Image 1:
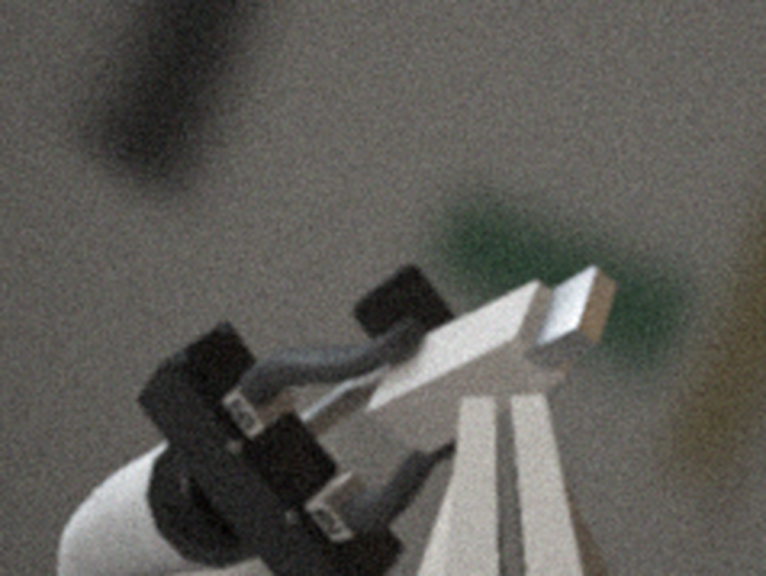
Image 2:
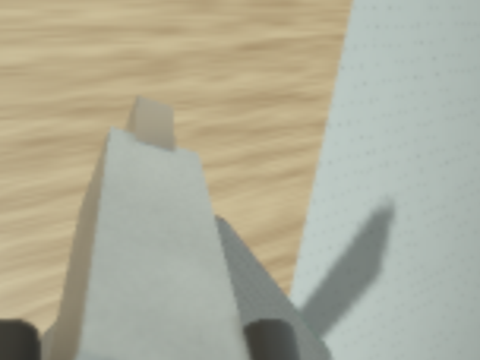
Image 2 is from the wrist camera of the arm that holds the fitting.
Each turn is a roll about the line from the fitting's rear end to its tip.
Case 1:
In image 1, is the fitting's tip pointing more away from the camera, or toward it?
toward
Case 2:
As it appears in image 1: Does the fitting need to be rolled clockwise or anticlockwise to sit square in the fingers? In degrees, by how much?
clockwise, 19°
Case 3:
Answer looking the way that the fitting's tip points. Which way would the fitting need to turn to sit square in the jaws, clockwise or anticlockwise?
anticlockwise
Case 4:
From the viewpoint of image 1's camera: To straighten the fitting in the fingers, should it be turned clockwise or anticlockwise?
clockwise
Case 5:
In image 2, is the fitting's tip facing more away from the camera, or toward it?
away
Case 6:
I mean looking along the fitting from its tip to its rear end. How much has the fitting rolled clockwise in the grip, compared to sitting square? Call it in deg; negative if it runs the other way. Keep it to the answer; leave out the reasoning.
-19
